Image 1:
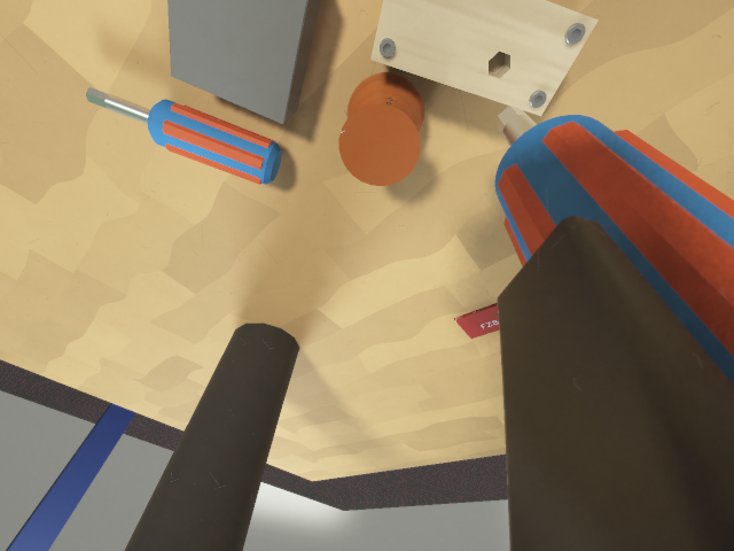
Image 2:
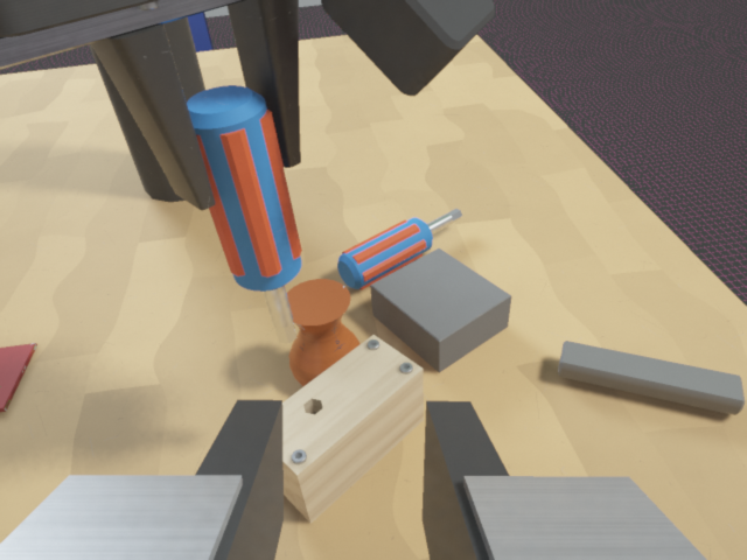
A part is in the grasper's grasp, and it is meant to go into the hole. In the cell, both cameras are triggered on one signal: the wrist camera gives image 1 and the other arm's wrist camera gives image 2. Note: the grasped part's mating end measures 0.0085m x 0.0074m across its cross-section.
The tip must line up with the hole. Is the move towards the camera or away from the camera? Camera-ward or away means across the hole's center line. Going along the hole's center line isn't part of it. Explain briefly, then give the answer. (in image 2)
Image 2: tip at (287, 337), hole at (313, 406)
Image 1: tip at (509, 118), hole at (499, 65)
Let g be the gap along the axis, d the offset away from image 2's camera, and s the offset to the right in image 2
s ≈ -4.0 mm
In image 2 it looks 29.5 mm out along the axis: 0.62 g + 0.78 d + 0.01 s = 29.5
In image 1 it looks 8.1 mm across the axis (down is positive): 0.99 d - 0.17 s = 8.1
Solving: g = 38.2 mm, d = 7.5 mm
=> Towards
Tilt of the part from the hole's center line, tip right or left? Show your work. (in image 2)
Tip at (287, 337)
50 mm back along its center line: (260, 240)
If it were straight, that would be at (264, 238)
The difference has a component of 4.4 px left
At about 2.89 px/mm, that's 4.4 / 2.89 = 1.5 mm
Its rear end leans asin(1.5 / 50) = 2° that way, so its tip points right
=> Right
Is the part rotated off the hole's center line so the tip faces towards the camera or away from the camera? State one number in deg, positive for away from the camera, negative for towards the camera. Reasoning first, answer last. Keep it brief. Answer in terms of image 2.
If it were straight, the part would be seen about 46° from end-on
It's seen about 45° from end-on
Its rear end leans 46 - 45 = 1° towards the camera, so its tip points away from the camera
=> 1
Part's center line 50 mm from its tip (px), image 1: (573, 199)
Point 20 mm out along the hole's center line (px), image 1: (511, 76)
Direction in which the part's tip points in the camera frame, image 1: [0.05, -0.68, 0.73]
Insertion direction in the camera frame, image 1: [0.09, -0.68, 0.73]
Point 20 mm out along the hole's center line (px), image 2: (306, 377)
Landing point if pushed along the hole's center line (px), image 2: (301, 395)
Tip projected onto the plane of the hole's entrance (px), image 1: (488, 88)
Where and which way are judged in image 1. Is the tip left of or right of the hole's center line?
Left
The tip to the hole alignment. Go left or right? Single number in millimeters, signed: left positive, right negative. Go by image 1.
-2.3
